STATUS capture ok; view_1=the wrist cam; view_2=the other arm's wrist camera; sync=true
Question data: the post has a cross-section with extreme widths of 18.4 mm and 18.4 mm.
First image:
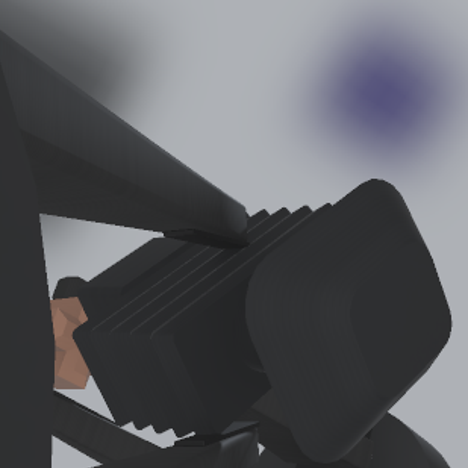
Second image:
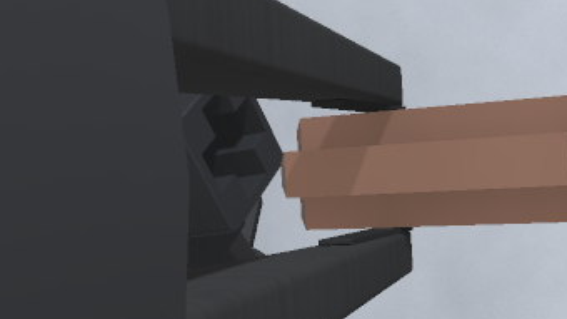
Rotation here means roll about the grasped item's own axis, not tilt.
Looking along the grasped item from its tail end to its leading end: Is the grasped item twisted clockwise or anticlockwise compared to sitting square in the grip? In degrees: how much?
anticlockwise, 29°
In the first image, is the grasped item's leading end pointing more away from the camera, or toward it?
away
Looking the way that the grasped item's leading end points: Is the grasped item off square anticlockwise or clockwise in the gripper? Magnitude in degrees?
anticlockwise, 29°
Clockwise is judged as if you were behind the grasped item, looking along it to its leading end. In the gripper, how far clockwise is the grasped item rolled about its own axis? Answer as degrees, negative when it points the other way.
-29
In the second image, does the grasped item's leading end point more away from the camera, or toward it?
toward
